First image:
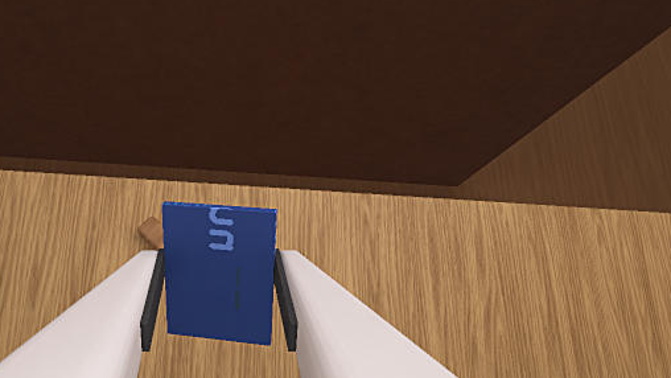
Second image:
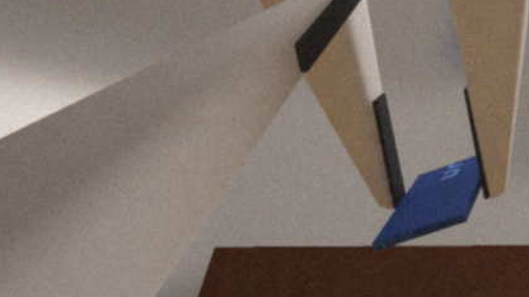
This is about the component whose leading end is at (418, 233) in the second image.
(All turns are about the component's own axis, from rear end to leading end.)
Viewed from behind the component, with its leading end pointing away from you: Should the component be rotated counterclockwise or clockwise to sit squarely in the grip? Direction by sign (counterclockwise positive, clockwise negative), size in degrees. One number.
12
